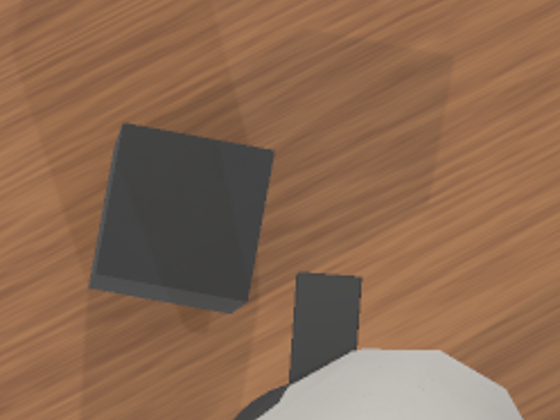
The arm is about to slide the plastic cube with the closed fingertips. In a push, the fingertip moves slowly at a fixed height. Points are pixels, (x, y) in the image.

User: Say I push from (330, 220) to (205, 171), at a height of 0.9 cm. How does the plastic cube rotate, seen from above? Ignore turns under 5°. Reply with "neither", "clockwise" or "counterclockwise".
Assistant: counterclockwise
